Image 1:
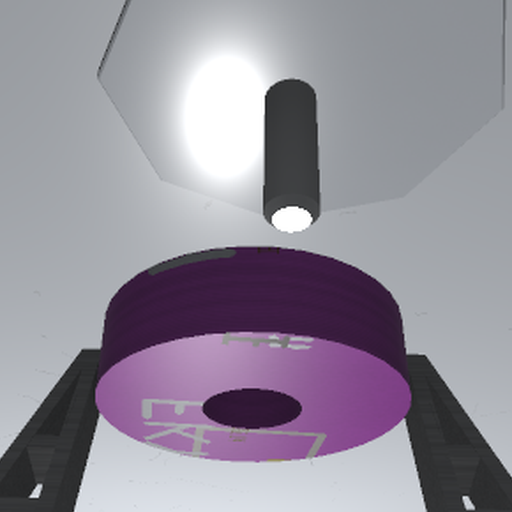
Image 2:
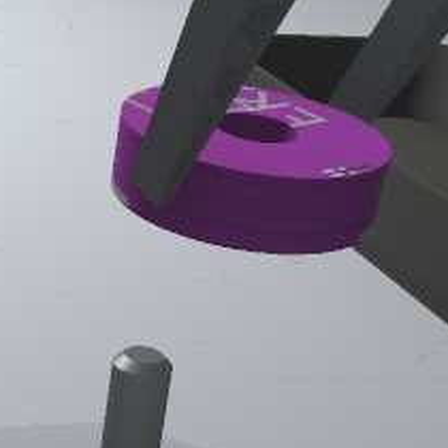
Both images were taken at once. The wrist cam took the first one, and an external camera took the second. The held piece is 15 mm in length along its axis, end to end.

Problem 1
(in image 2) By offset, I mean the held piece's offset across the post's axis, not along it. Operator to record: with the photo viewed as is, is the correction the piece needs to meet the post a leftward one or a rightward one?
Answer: Leftward
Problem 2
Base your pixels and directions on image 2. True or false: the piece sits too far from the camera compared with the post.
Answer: False
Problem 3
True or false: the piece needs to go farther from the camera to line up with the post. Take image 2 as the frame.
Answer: True
